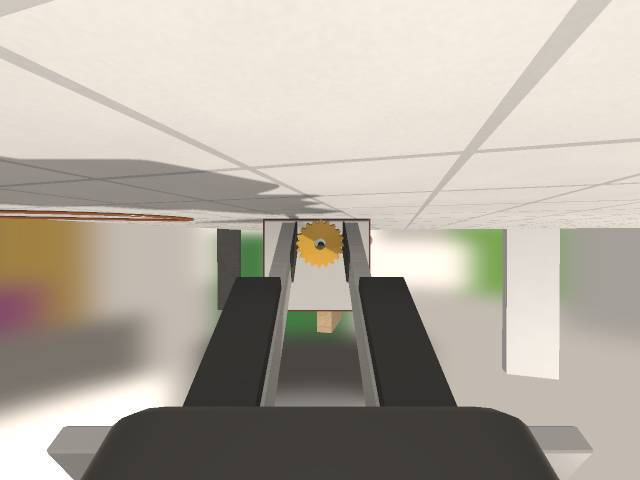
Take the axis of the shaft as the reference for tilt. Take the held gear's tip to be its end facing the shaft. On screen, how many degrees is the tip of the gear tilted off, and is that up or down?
7.6°, up
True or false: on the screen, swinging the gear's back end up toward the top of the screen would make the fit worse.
False
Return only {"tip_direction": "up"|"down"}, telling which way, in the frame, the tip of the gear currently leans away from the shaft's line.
{"tip_direction": "up"}
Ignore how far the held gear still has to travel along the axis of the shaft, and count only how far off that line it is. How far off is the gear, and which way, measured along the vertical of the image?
3 mm toward the top
